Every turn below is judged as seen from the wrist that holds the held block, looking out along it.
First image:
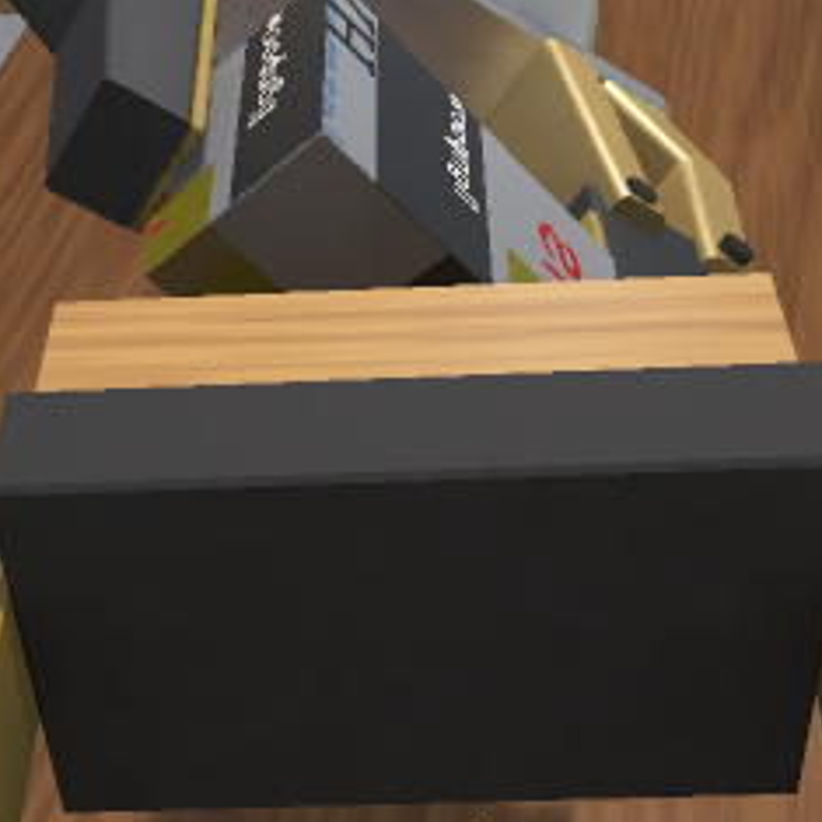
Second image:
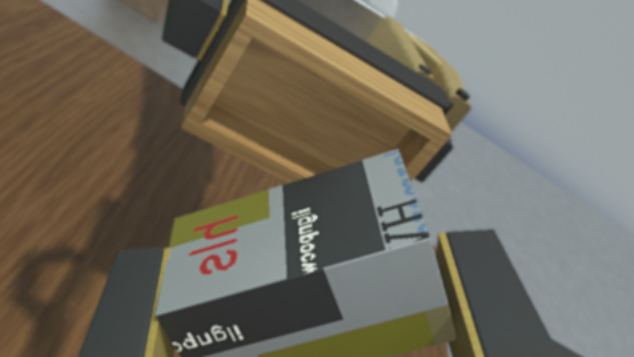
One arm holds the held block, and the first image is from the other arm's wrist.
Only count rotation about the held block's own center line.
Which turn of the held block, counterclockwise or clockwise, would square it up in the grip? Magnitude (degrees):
Clockwise, 15°
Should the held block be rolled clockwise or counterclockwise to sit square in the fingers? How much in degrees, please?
Clockwise, 15°
